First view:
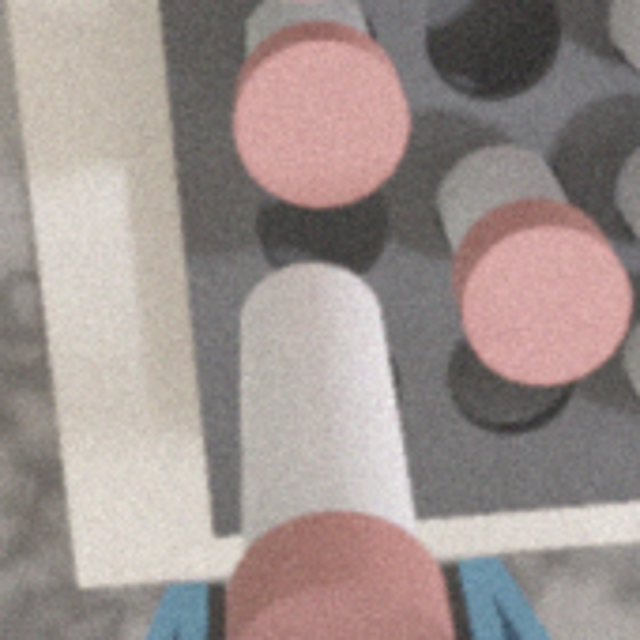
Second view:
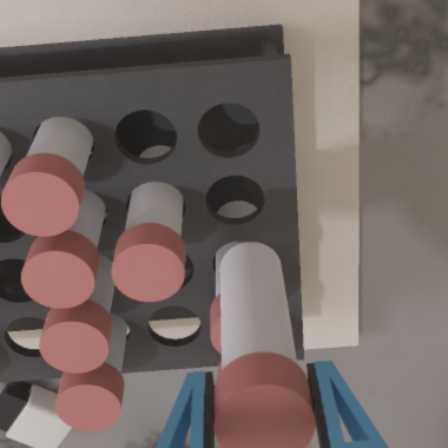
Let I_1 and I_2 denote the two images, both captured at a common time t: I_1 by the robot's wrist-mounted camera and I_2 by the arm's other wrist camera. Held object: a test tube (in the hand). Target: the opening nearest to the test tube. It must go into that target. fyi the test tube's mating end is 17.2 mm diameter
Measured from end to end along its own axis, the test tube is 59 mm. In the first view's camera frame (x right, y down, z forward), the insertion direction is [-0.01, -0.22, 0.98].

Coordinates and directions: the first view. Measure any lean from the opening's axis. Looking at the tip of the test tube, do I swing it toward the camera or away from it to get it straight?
Away
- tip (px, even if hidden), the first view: [310, 321]
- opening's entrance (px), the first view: [323, 224]
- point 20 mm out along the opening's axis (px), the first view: [331, 281]
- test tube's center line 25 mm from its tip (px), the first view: [321, 444]
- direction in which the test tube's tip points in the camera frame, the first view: [-0.02, -0.33, 0.94]
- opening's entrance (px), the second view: [235, 200]
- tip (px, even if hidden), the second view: [250, 266]
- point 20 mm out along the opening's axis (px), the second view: [237, 238]
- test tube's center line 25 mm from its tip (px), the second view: [255, 321]
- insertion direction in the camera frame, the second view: [-0.02, -0.44, 0.90]
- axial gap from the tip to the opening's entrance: 32.9 mm
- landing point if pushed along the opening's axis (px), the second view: [245, 201]
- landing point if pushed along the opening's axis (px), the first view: [299, 222]
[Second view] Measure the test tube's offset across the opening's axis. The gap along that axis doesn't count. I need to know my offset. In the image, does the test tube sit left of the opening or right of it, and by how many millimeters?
Right of it, 3.3 mm
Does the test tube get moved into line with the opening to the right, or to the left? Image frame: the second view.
left
